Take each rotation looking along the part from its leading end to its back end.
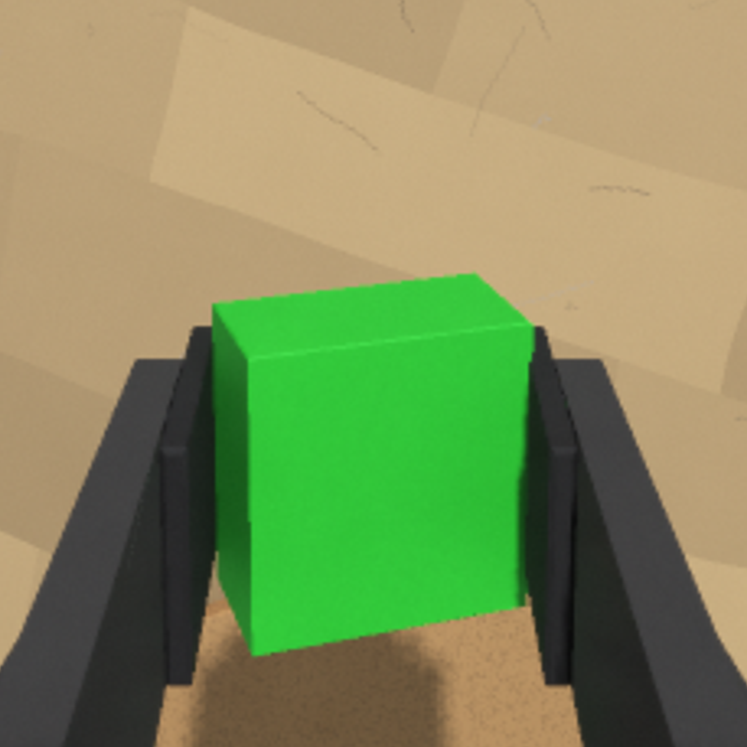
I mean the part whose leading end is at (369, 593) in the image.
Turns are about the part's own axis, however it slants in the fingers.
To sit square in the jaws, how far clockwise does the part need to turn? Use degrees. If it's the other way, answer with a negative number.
-18
